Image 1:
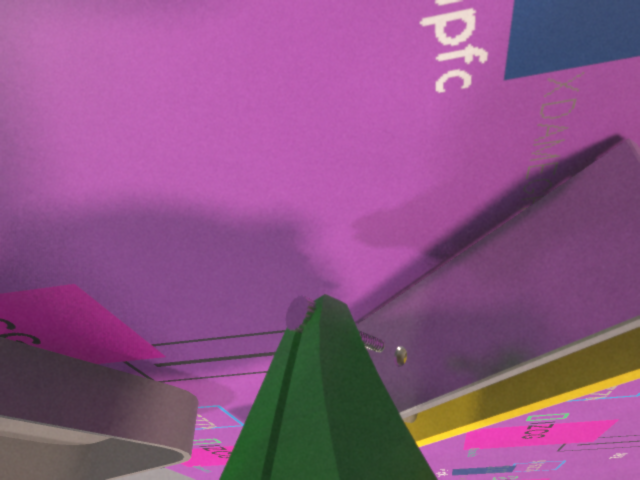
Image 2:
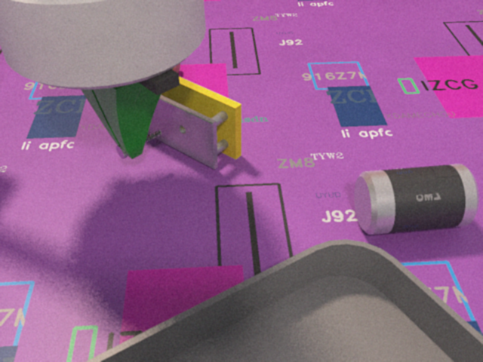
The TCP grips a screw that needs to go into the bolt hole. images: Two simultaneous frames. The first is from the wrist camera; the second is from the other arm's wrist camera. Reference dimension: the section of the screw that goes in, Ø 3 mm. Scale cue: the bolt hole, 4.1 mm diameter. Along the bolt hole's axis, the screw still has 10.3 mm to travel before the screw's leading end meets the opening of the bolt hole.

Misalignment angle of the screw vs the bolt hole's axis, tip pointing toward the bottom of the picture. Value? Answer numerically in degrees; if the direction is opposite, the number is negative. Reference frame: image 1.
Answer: 6
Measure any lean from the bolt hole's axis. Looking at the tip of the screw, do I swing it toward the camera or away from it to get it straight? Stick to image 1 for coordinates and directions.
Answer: Toward
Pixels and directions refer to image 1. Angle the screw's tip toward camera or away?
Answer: toward
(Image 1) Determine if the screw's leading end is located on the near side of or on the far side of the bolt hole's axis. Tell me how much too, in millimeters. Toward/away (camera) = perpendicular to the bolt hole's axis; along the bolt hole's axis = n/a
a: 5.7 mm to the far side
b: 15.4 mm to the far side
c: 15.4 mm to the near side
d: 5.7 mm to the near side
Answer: d
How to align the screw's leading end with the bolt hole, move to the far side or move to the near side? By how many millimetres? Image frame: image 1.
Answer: 5.7 mm to the far side
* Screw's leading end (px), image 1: (380, 346)
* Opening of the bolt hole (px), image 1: (400, 356)
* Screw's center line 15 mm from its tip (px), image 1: (329, 325)
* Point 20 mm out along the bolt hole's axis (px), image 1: (329, 340)
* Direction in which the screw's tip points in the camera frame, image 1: [0.76, 0.40, 0.51]
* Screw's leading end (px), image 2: (160, 132)
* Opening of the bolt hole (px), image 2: (182, 129)
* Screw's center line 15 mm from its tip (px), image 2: (135, 144)
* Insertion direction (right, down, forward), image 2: [0.63, -0.51, 0.59]
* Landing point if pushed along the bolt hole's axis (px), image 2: (174, 123)
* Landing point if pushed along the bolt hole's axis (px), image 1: (416, 354)
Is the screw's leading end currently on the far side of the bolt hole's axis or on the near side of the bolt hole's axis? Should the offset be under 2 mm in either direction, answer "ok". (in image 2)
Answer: Far side
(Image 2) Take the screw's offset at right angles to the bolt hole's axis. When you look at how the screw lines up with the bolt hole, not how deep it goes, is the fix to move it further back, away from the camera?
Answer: No
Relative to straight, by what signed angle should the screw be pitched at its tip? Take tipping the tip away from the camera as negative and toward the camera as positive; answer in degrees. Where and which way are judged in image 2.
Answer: -8°
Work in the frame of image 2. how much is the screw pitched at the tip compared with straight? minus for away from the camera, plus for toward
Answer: +8°
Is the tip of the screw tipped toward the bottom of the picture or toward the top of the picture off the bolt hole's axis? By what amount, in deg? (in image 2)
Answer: 5° down
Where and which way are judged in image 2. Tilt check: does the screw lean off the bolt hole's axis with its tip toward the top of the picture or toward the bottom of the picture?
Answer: Down
